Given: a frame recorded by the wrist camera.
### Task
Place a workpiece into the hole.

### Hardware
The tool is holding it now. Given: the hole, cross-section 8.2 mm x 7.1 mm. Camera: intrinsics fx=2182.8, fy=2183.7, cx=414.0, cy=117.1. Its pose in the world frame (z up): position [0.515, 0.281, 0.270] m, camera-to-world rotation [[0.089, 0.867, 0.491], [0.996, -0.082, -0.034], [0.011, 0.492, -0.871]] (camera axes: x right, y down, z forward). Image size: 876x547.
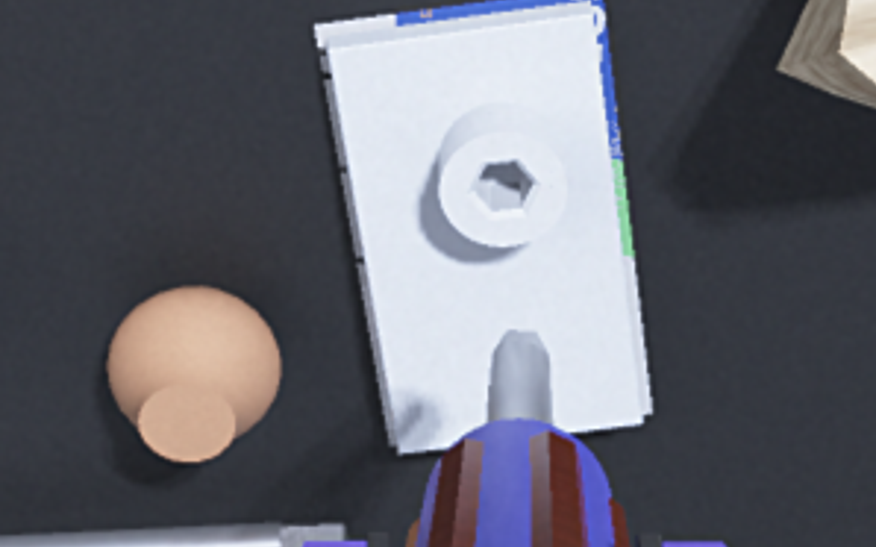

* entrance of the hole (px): [503, 189]
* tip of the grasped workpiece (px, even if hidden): [520, 354]
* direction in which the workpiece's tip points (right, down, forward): [0.05, -0.09, 0.99]
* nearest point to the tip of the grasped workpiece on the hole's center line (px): [512, 301]
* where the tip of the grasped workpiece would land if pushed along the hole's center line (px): [511, 238]
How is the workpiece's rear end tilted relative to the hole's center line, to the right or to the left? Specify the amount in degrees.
1° left
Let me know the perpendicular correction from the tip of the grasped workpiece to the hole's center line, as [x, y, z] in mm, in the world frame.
[-7.5, -0.5, -0.6]
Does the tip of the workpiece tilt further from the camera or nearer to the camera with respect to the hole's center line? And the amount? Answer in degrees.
20° further
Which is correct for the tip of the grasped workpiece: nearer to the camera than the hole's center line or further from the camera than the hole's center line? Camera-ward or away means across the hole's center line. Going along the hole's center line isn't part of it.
further
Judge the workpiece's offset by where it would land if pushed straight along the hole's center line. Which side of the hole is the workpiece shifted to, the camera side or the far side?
The far side, 8 mm.
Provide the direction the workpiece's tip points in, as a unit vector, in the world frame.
[0.42, 0.02, -0.91]
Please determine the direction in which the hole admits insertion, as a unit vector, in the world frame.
[0.08, 0.00, -1.00]
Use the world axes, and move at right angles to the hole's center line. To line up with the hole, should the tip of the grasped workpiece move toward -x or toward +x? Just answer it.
-x
